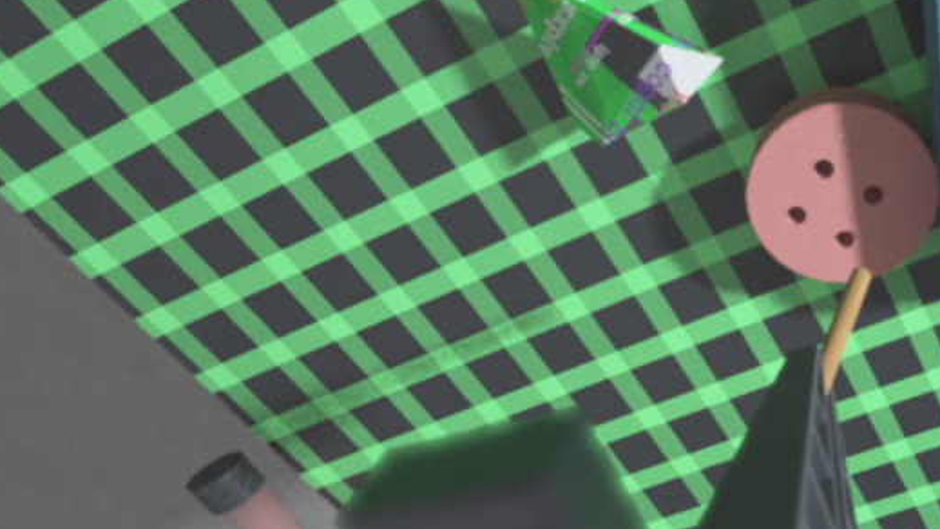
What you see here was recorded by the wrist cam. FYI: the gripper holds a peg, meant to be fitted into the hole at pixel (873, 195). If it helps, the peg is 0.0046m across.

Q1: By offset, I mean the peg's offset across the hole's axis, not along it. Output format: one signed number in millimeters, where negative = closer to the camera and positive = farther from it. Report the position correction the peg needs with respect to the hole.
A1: -4
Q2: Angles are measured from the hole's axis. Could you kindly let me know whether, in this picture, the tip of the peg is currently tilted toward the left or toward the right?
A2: The tip is tilted toward the right.
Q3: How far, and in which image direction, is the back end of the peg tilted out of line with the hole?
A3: 17° to the left
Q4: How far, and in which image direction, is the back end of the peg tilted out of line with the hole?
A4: 17° to the left
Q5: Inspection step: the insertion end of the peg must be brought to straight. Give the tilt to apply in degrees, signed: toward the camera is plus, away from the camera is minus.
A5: -6°
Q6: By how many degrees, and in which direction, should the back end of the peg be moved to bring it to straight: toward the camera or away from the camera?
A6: 6°, toward the camera
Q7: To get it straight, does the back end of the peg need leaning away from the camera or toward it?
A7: Toward the camera
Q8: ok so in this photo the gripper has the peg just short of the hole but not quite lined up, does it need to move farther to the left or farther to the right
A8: farther to the right
